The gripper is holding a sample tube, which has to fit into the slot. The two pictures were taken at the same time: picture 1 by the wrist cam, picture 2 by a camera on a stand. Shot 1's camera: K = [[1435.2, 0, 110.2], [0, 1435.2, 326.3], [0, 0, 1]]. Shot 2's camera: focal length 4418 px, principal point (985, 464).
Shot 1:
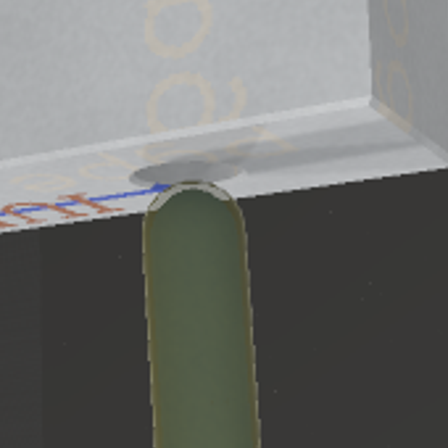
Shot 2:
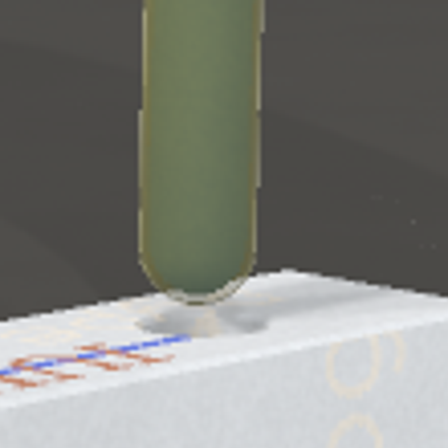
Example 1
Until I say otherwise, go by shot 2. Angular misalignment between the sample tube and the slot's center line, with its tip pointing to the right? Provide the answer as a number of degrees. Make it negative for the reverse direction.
-2

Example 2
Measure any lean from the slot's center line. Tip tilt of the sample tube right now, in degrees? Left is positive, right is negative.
+2°

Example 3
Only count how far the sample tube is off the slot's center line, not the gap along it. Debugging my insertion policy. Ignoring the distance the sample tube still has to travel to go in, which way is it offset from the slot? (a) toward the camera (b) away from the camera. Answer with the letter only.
b

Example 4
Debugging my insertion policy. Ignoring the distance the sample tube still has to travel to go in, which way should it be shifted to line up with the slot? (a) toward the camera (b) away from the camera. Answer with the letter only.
a
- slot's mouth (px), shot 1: (188, 176)
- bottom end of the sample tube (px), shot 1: (190, 182)
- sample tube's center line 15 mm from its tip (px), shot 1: (200, 342)
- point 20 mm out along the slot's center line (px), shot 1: (194, 386)
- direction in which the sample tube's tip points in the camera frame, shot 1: [-0.06, -0.99, 0.14]
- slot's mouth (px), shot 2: (204, 323)
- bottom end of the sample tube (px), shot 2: (196, 303)
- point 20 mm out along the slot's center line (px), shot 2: (201, 83)
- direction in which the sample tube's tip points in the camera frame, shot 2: [-0.06, 0.98, 0.21]
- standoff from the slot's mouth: 0.001 m
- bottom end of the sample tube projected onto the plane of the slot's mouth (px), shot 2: (196, 317)
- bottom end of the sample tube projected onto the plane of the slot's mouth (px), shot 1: (189, 169)
